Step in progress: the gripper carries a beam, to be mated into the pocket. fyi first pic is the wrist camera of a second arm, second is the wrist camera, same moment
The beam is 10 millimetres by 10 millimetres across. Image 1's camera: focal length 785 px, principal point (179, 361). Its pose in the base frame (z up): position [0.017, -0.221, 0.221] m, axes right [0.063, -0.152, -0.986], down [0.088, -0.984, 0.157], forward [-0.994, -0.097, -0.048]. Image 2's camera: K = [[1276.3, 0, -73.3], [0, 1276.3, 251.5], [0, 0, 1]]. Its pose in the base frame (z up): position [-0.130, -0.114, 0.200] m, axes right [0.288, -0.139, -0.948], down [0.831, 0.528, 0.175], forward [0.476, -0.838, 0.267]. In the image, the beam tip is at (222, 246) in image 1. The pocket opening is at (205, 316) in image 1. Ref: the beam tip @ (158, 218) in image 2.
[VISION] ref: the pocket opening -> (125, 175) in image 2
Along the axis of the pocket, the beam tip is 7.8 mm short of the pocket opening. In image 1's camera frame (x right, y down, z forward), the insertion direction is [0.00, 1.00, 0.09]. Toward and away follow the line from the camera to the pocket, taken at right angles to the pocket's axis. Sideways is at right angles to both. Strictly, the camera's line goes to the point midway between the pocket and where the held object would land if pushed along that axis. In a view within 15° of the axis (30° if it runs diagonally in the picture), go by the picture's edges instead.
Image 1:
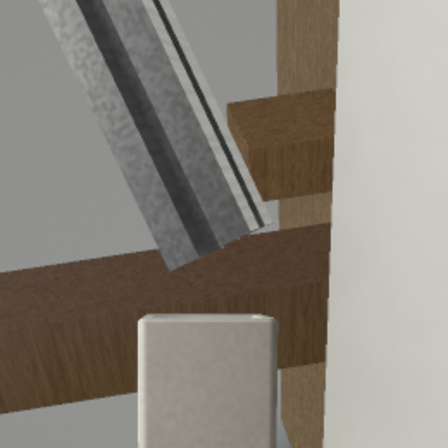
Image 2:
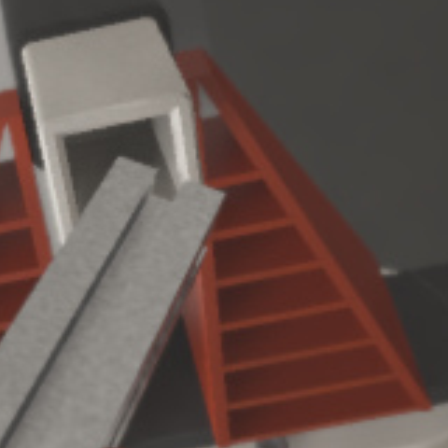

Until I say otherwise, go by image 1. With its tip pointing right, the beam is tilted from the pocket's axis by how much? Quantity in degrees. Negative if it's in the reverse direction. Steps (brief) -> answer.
Tip at (222, 246)
20 mm back along its center line: (143, 79)
If it were straight, that would be at (223, 60)
The difference has a component of 80.1 px left
At about 9.18 px/mm, that's 80.1 / 9.18 = 8.7 mm
Its rear end leans asin(8.7 / 20) = 26° that way, so its tip points right
=> 26
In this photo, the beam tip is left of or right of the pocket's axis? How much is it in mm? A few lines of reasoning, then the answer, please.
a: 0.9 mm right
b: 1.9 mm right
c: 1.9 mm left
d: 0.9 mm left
Tip at (222, 246), pocket at (205, 316)
Gap along the axis ≈ 7.8 mm
Pushed straight in, it lands at (222, 316)
Its miss has a component of 16.6 px right
Scale that way ≈ 8.9 px/mm
Offset = 16.6 / 8.9 = 1.9 mm
=> b
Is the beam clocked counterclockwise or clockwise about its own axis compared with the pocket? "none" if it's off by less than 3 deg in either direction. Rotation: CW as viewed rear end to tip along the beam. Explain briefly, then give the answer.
Across its tip, its midline runs from (185, 265) to (262, 226)
Matched to the pocket, that would run from (182, 266) to (263, 226)
So it's rolled about 22° clockwise
=> clockwise
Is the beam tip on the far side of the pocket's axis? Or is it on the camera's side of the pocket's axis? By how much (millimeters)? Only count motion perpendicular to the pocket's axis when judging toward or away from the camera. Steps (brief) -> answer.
Image 1: tip at (222, 246), pocket at (205, 316)
Image 2: tip at (158, 218), pocket at (125, 175)
Let g be the gap along the axis, d the offset away from image 1's camera, and s the offset to the right in image 1
s ≈ 1.9 mm
In image 1 it looks 7.8 mm out along the axis: 1.0 g + 0.03 d = 7.8
In image 2 it looks 4.7 mm out along the axis: 0.47 g - 0.87 d + 0.15 s = 4.7
Solving: g = 7.8 mm, d = -0.8 mm
=> 0.8 mm to the camera's side
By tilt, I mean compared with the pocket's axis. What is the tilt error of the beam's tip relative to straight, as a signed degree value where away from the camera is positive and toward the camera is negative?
+2°
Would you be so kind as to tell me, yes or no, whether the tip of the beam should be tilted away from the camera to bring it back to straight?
No
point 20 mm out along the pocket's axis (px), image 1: (206, 135)
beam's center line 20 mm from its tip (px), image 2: (87, 347)
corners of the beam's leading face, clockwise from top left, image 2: (119, 156), (225, 193), (196, 278), (96, 241)
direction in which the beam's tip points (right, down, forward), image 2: [0.42, -0.54, 0.73]
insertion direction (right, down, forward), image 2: [-0.01, -0.50, 0.87]
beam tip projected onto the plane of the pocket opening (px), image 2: (145, 180)
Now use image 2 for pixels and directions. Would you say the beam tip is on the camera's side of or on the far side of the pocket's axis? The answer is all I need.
far side
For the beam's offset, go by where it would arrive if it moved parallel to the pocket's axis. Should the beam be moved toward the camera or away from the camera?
toward the camera
